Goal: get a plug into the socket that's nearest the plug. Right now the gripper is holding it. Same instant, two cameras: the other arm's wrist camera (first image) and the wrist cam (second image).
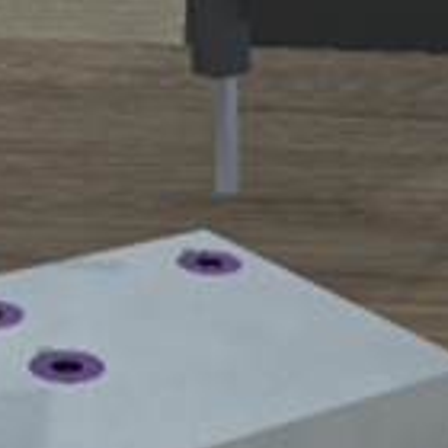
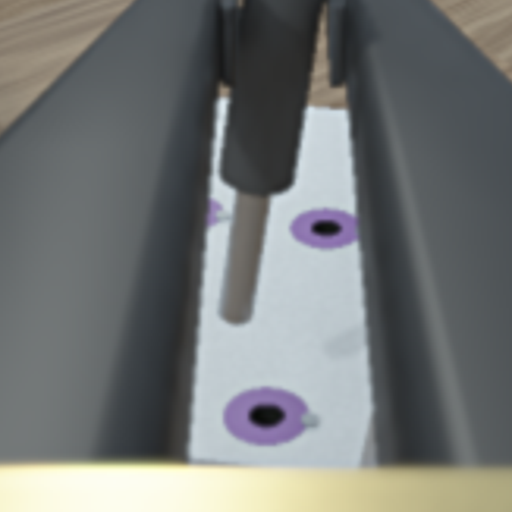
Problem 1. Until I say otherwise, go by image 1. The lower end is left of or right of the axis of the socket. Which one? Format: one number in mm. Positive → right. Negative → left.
2

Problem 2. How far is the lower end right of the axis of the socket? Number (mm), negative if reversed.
2

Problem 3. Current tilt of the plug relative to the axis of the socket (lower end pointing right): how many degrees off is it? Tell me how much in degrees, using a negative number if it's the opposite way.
6

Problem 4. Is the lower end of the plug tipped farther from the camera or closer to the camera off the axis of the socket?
closer

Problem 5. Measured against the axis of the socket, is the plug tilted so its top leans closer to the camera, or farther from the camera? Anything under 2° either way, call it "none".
farther

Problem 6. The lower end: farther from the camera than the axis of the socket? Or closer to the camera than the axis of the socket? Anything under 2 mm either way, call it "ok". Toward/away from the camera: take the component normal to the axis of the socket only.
closer

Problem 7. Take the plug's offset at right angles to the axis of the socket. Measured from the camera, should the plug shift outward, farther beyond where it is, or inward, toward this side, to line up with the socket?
Outward
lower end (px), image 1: (227, 194)
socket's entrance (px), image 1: (209, 262)
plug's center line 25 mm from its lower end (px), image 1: (219, 22)
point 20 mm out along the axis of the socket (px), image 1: (217, 133)
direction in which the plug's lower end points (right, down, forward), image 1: [0.05, 0.98, 0.20]
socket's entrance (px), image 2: (266, 415)
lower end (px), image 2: (234, 317)
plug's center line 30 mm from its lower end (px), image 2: (272, 74)
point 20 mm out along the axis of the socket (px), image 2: (266, 260)
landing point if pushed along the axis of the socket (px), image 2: (235, 408)
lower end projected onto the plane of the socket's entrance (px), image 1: (222, 271)

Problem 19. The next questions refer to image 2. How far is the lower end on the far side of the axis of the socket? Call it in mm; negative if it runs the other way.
1
